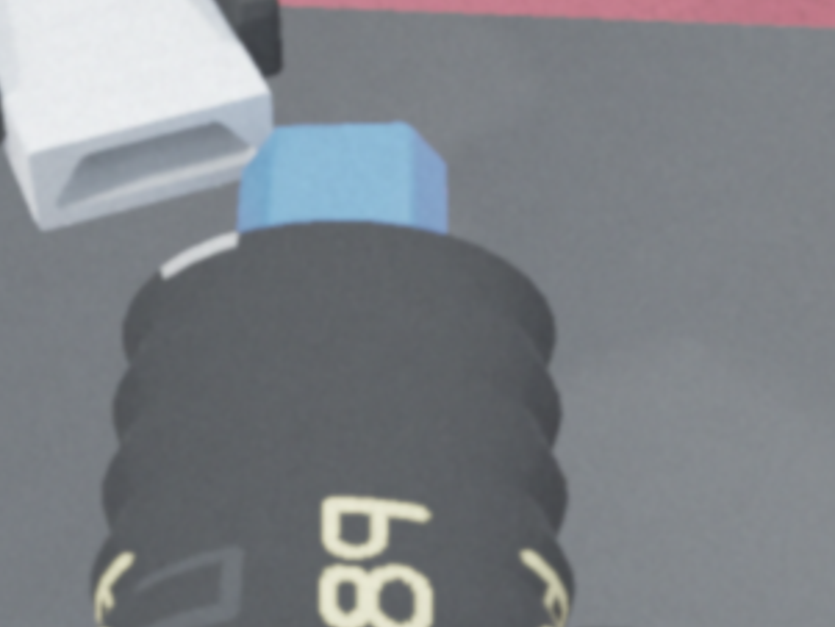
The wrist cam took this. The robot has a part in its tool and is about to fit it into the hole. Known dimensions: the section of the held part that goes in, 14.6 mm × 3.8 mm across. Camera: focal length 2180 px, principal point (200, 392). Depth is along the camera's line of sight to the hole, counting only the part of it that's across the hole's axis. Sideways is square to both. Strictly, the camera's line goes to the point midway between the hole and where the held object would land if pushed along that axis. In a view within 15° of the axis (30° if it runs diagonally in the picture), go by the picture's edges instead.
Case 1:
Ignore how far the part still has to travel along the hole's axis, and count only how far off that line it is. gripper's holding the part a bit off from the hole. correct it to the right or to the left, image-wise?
to the left

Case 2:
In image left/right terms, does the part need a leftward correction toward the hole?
Yes

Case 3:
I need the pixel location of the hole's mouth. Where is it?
(154, 161)

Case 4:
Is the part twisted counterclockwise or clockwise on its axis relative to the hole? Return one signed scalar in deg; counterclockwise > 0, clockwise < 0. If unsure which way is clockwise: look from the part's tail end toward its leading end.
+1

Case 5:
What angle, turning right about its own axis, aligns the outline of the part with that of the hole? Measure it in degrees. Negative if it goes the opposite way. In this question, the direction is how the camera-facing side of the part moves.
+1

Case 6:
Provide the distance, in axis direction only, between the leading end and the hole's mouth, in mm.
2.7

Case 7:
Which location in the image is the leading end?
(342, 145)

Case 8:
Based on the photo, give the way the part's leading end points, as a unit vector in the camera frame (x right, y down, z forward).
[0.06, -0.71, 0.70]

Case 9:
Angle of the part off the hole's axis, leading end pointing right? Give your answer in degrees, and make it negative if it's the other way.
+21
